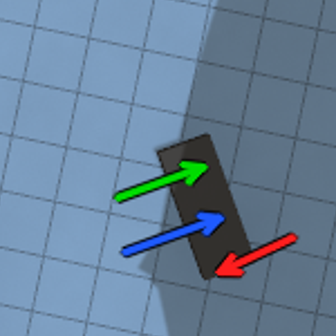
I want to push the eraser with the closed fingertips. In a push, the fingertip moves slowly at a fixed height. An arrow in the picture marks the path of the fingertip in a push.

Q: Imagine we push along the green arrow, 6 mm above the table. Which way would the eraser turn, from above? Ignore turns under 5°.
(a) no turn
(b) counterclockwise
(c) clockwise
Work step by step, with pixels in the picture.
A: The push goes from (118, 197) to (202, 167).
In the picture, it goes mostly right.
The center of mass is at (205, 206).
The push's line passes above the center of mass.
Pushing right, above the center of mass, turns it clockwise.
Answer: c
